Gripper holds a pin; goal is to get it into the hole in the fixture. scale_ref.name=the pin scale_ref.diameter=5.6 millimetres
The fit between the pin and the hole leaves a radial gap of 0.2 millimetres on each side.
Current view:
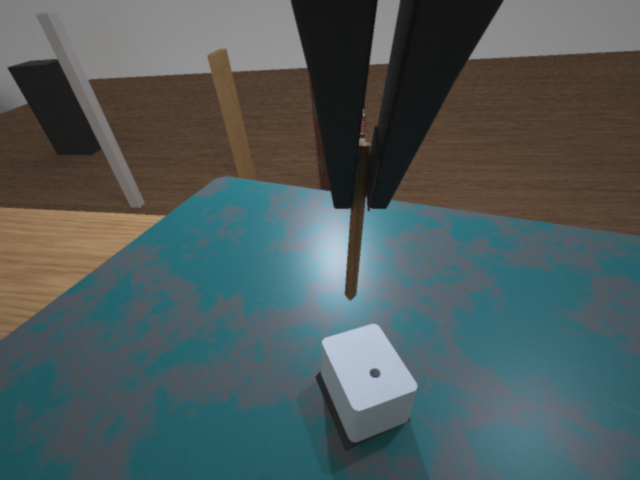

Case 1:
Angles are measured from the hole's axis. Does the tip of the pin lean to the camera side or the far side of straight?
It leans to the camera side, by 5°.
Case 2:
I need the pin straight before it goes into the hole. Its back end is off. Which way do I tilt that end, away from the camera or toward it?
Toward the camera.
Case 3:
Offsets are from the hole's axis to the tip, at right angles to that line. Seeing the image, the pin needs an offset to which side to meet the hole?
The right
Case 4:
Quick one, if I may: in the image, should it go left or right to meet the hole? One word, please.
right
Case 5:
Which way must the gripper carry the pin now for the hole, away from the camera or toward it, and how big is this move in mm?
Away from the camera, 4 mm.
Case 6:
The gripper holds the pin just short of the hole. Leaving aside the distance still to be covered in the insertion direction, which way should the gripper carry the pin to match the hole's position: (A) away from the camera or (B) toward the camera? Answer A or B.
A
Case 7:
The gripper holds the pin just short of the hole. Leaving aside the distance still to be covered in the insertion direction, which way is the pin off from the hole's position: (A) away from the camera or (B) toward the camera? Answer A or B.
B
